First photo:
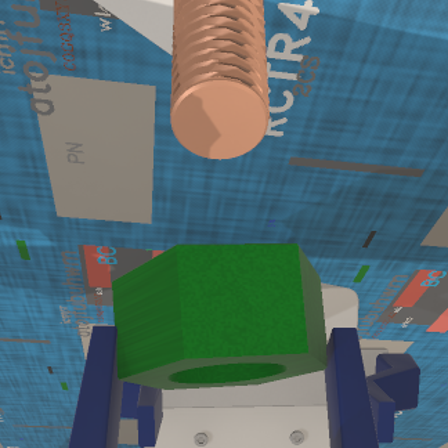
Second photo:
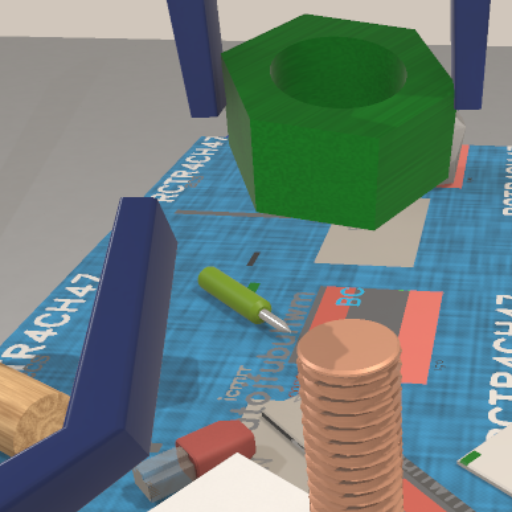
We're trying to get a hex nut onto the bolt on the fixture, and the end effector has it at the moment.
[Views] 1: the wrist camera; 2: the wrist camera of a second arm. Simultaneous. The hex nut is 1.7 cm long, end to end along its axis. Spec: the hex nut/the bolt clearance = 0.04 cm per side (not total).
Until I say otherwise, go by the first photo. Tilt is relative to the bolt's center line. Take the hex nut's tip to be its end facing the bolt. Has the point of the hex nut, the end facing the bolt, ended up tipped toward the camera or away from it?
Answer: Toward the camera
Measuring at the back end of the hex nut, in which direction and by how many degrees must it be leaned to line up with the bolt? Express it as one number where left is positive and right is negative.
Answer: +4°
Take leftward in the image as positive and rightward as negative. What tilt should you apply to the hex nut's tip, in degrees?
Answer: -4°
